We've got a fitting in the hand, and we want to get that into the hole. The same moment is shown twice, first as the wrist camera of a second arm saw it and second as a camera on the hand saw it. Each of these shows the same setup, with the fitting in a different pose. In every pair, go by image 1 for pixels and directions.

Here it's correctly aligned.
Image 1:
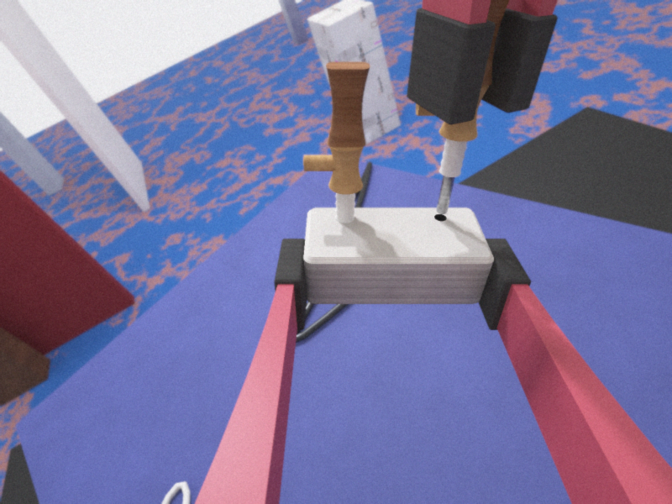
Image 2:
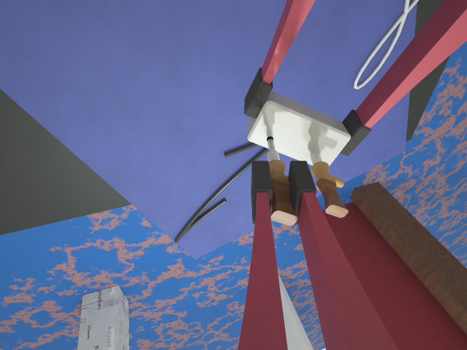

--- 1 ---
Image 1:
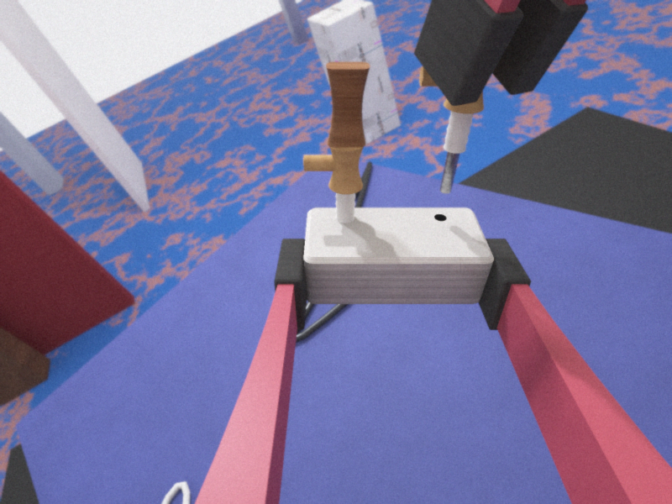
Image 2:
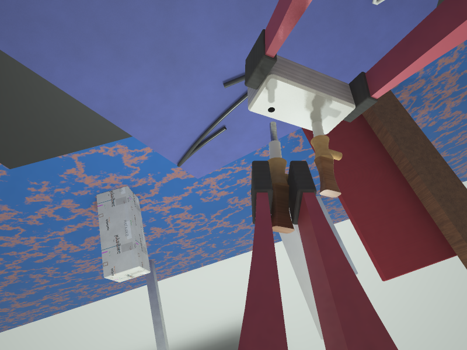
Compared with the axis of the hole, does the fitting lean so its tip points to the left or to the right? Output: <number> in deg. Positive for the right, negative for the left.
0
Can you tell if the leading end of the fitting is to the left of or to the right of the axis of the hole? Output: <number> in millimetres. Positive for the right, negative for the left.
-0.2
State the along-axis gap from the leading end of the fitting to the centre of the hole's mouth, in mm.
10.5

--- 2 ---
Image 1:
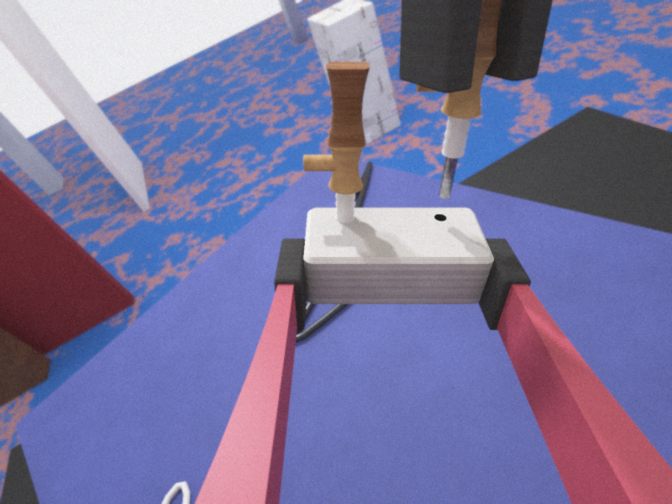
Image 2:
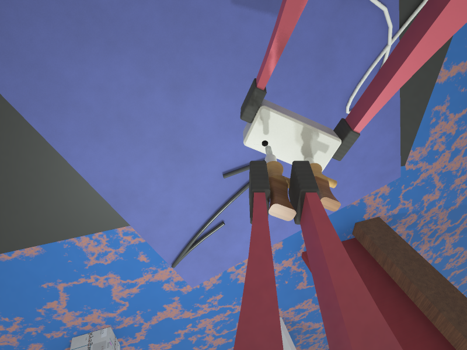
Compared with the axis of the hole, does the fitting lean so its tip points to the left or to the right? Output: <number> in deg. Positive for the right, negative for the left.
1
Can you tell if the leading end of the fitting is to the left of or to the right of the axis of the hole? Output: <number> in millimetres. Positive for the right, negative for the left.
-0.2
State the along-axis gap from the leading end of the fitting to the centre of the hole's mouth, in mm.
9.5

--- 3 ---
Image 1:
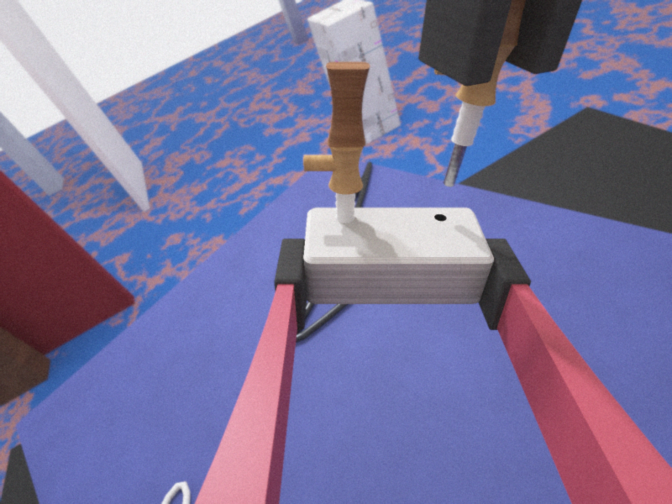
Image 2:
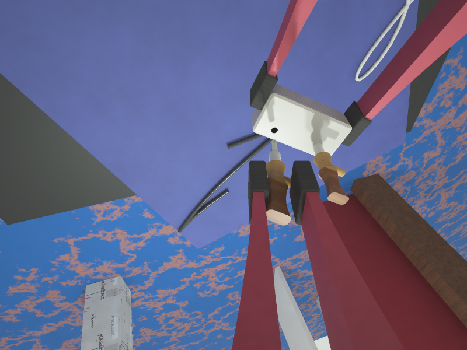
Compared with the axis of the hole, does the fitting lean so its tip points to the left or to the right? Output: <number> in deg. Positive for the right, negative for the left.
-5
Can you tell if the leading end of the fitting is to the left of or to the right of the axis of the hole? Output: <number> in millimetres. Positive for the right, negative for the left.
0.4
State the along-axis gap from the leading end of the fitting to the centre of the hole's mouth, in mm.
12.1
